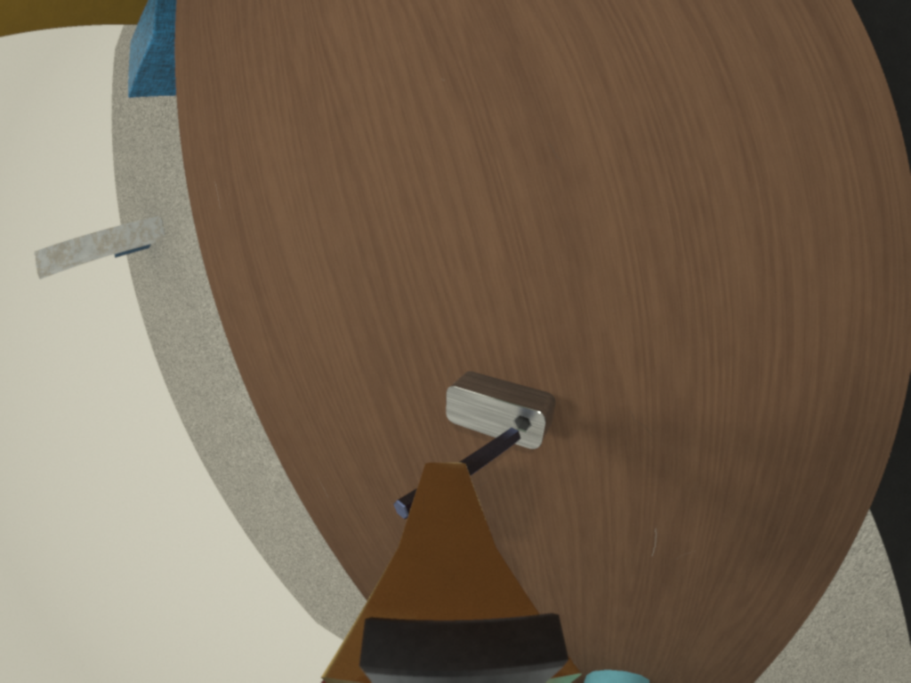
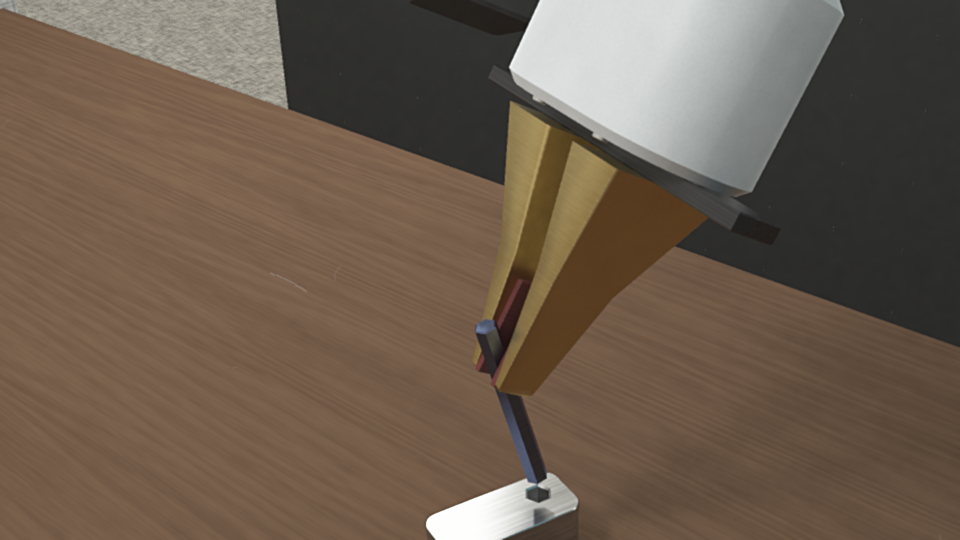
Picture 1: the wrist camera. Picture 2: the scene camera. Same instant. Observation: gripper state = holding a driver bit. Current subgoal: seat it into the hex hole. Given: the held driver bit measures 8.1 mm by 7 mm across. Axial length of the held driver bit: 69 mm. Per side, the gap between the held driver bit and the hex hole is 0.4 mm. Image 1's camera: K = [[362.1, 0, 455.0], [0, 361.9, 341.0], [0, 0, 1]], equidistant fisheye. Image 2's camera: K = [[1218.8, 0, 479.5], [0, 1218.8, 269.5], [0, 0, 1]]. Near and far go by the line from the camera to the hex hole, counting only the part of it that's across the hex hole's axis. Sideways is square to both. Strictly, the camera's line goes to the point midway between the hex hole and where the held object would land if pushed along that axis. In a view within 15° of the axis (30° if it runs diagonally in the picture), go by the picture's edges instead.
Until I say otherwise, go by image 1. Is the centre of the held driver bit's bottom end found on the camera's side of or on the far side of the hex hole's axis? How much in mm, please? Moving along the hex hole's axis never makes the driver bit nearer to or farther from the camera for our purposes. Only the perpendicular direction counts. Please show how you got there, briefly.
Image 1: tip at (514, 434), hex hole at (522, 423)
Image 2: tip at (537, 477), hex hole at (538, 493)
Let g be the gap along the axis, d the offset away from image 1's camera, and s the offset to the right in image 1
s ≈ -0.4 mm
In image 1 it looks 6.1 mm out along the axis: 0.62 g + 0.78 d = 6.1
In image 2 it looks 5.5 mm out along the axis: 0.76 g - 0.64 d + 0.14 s = 5.5
Solving: g = 8.3 mm, d = 1.2 mm
=> Far side, 1.2 mm

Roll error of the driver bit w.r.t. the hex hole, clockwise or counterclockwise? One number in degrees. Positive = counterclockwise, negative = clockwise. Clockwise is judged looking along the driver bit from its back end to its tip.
0

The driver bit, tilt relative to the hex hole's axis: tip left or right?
Right
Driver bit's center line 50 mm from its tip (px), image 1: (438, 486)
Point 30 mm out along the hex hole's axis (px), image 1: (498, 461)
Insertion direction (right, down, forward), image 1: [0.48, -0.34, 0.81]
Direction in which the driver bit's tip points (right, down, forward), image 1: [0.67, -0.21, 0.71]
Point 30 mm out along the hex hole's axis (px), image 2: (537, 426)
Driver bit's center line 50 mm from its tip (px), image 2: (500, 369)
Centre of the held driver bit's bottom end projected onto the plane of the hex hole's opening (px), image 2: (537, 495)
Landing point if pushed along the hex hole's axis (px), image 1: (520, 425)

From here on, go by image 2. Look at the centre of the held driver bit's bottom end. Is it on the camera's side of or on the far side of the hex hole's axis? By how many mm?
Camera's side, 1.3 mm

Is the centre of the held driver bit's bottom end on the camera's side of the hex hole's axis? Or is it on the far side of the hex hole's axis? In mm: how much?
Camera's side, 1.3 mm
